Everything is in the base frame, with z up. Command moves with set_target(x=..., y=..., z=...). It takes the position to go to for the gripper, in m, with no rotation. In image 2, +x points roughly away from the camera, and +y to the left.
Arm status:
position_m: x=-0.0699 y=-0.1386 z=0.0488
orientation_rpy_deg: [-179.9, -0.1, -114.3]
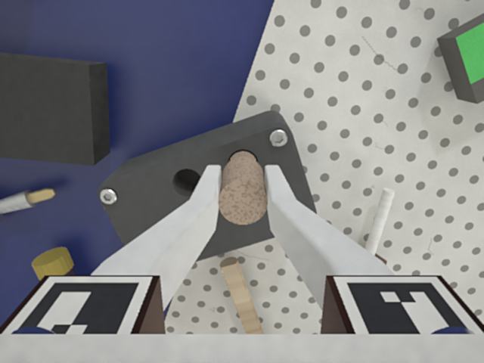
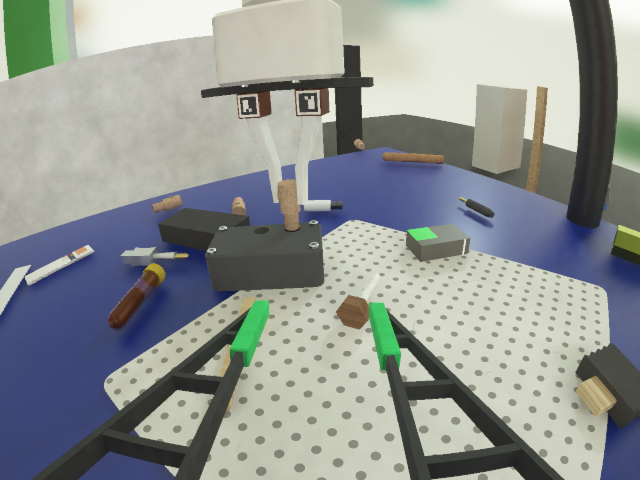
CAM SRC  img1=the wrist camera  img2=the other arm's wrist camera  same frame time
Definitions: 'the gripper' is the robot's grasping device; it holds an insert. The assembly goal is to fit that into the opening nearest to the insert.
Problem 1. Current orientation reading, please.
[-179.9, -0.1, -114.3]

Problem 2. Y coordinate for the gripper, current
-0.1386
